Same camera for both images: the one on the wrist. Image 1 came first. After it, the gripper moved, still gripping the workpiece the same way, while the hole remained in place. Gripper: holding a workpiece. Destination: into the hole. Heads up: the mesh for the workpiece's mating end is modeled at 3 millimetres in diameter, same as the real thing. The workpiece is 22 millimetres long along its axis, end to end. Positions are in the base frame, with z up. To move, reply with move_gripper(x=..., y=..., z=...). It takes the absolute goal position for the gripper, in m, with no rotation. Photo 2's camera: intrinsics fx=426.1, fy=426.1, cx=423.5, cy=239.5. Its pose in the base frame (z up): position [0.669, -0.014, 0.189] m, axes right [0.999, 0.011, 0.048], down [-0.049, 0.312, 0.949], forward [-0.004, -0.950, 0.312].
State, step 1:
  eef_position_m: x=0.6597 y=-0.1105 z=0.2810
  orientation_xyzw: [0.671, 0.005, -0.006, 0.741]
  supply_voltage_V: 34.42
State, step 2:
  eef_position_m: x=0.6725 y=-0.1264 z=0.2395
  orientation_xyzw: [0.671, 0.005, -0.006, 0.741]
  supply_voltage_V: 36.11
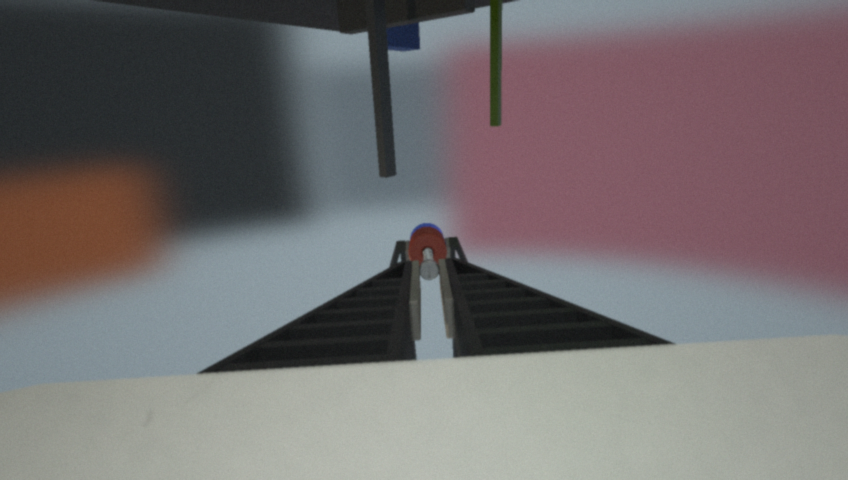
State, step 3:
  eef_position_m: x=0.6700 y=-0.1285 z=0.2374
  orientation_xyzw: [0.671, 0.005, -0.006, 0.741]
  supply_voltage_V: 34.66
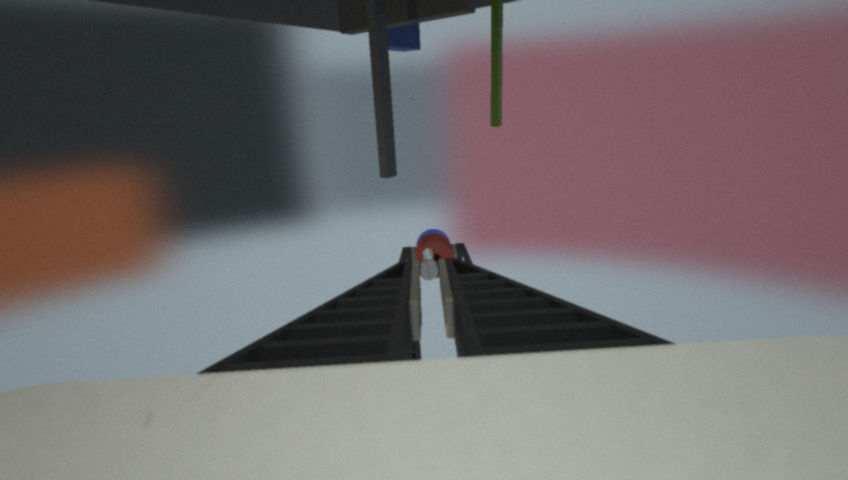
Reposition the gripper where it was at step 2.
move_gripper(x=0.6725, y=-0.1264, z=0.2395)
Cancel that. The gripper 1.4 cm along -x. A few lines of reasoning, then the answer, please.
Now at x=0.6700 y=-0.1285 z=0.2374
Move by x=-0.0140 y=0.0000 z=0.0000
x: 0.6700 - 0.0140 = 0.6560
y: -0.1285 + 0.0000 = -0.1285
z: 0.2374 + 0.0000 = 0.2374
Answer: move_gripper(x=0.6560, y=-0.1285, z=0.2374)
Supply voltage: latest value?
34.66 V
